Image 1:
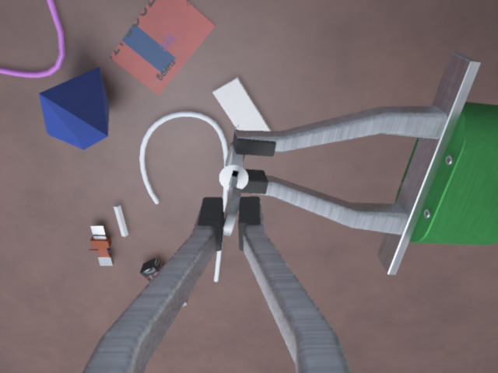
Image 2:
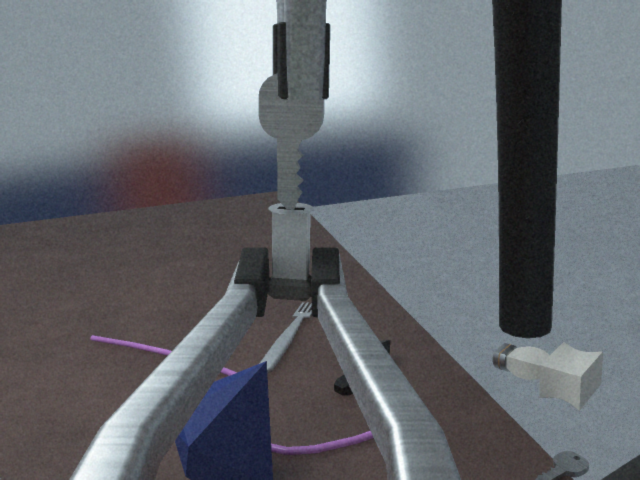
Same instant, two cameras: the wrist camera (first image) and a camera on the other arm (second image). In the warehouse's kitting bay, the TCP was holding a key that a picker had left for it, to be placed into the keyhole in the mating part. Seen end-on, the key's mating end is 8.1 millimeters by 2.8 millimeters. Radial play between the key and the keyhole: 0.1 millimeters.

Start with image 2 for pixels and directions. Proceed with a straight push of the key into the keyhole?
Yes. It's lined up and straight, so guide it straight in.
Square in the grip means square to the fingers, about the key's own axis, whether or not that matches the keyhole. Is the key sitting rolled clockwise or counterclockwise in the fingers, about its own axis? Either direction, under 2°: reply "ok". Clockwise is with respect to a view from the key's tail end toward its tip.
clockwise
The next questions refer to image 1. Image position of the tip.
(233, 178)
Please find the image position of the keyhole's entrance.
(233, 178)
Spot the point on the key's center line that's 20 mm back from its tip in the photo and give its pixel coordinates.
(232, 198)
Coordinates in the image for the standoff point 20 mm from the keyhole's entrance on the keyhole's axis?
(231, 198)
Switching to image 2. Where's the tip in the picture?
(291, 208)
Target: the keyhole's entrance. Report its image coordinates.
(291, 208)
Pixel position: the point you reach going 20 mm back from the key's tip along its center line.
(291, 143)
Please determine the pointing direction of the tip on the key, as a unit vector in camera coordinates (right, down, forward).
[-0.02, 0.95, 0.32]
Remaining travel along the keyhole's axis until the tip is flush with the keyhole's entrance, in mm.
0.2 mm
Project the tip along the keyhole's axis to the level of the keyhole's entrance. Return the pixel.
(291, 208)
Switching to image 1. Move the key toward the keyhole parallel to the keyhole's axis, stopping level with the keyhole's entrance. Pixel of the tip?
(233, 178)
